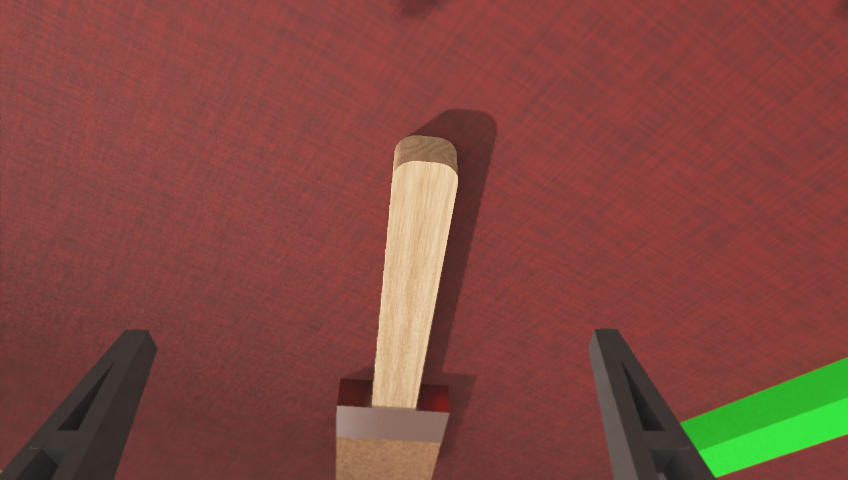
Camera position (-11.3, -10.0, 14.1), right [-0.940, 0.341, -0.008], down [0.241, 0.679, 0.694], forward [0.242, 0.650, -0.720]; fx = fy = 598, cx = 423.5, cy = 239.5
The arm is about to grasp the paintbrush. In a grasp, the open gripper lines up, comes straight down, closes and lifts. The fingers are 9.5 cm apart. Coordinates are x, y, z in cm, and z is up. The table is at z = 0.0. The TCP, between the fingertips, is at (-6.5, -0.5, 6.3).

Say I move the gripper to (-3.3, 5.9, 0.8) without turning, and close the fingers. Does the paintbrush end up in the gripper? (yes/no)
yes

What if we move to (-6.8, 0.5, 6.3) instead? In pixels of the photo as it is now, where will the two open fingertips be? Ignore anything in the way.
(194, 363) and (612, 363)

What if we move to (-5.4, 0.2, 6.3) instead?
(132, 367) and (546, 367)
